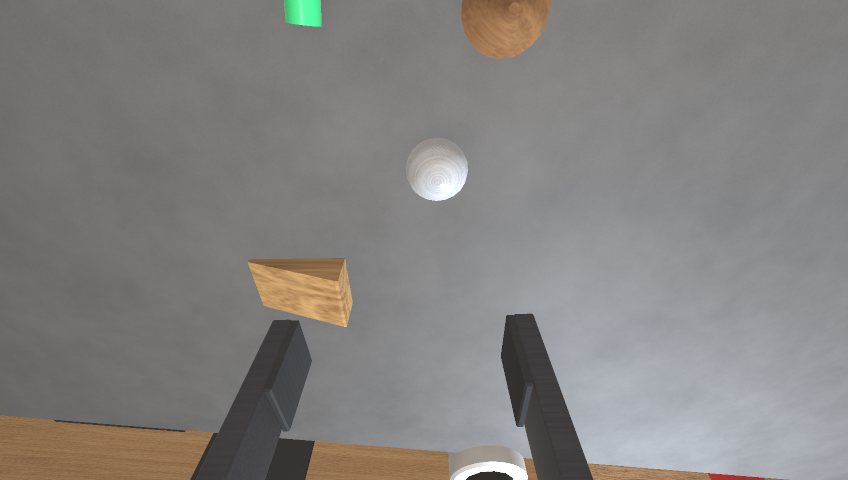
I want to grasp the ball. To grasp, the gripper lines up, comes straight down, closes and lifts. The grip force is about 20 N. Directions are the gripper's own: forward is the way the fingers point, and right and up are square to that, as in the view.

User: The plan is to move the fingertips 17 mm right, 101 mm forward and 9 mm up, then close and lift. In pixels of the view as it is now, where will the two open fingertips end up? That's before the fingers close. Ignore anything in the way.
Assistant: (381, 192) and (501, 188)

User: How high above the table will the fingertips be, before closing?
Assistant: 16 mm

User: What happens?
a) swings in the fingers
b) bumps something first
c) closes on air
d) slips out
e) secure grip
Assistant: e

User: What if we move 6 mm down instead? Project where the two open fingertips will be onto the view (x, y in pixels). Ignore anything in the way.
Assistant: (309, 351) and (501, 347)

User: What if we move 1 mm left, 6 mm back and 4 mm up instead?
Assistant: (294, 348) and (504, 344)

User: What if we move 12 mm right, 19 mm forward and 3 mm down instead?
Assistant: (350, 307) and (523, 303)

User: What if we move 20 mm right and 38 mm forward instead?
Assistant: (375, 272) and (533, 267)
